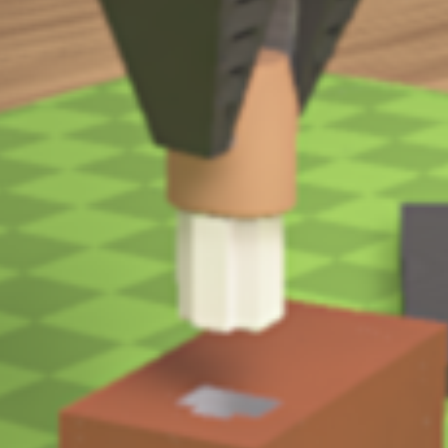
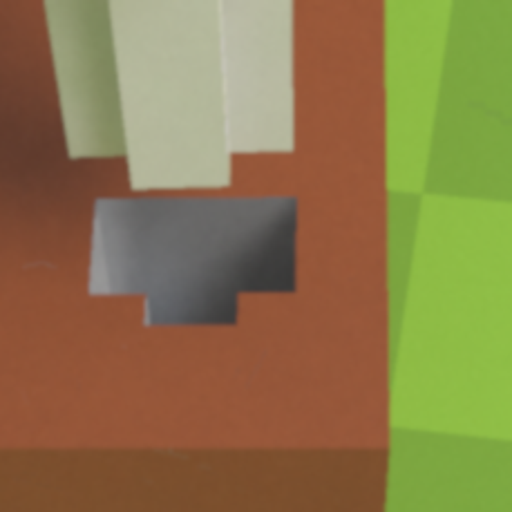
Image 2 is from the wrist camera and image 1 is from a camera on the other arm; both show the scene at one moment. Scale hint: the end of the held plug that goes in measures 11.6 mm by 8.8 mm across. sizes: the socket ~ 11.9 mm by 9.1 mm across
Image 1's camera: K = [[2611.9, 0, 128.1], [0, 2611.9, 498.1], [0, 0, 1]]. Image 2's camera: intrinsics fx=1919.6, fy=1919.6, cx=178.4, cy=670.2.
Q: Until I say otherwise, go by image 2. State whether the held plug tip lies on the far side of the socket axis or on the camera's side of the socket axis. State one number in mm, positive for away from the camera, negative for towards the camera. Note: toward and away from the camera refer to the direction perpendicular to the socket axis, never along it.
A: 0.0
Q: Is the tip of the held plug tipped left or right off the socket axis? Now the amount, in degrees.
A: 0 deg
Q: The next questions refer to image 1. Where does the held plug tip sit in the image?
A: x=230, y=318
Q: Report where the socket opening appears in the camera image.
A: x=230, y=402
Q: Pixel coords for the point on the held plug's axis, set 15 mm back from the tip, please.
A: x=230, y=204
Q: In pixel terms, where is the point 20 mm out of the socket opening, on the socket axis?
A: x=230, y=254
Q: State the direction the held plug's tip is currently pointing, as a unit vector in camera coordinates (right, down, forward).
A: [0.01, 0.93, 0.37]
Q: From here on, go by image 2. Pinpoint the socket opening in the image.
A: x=194, y=245
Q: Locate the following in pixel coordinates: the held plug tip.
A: x=182, y=108
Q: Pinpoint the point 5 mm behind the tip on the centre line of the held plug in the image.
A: x=176, y=39
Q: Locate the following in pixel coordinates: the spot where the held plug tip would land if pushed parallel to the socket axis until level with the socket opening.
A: x=193, y=244
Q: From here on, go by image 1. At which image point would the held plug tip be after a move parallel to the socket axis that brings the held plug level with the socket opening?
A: x=230, y=401
